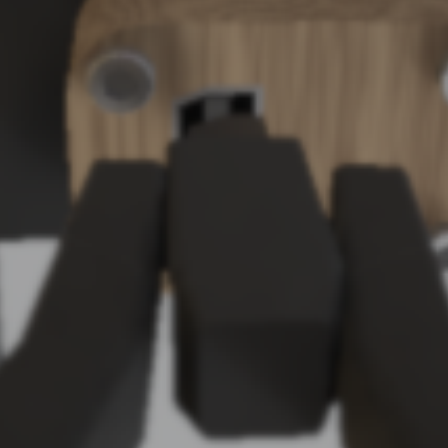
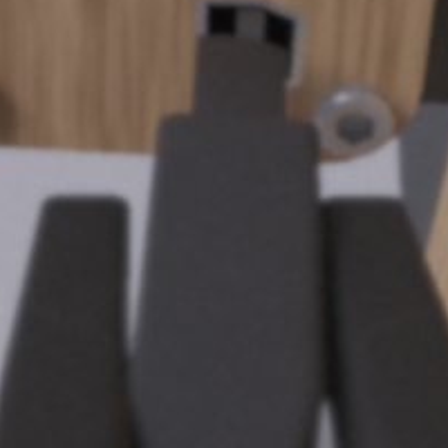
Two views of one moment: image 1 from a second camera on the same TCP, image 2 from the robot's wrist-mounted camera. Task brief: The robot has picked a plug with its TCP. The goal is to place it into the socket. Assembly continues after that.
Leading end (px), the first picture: (225, 154)
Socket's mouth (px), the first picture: (216, 130)
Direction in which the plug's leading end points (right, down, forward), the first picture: [-0.06, -0.45, 0.89]
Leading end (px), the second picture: (240, 73)
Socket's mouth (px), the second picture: (249, 47)
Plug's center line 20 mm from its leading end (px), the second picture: (232, 252)
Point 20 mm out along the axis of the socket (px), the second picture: (244, 185)
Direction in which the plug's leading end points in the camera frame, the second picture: [0.05, -0.63, 0.78]
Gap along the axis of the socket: 4.6 mm
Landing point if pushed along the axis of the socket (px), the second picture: (241, 45)
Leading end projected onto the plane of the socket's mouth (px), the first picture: (223, 131)
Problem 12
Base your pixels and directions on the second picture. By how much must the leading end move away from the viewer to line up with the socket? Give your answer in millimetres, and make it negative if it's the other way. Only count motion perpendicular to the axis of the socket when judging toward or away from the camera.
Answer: +0.2
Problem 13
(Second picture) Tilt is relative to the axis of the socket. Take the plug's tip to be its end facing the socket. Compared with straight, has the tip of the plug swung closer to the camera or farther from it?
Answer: closer
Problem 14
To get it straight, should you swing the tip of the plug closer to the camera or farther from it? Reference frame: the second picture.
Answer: farther
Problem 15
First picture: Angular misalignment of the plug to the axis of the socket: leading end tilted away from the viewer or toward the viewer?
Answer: Away
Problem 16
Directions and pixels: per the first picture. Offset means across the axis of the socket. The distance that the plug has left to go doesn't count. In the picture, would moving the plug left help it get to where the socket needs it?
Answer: Yes
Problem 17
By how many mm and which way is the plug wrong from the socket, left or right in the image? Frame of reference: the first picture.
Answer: 0.6 mm right
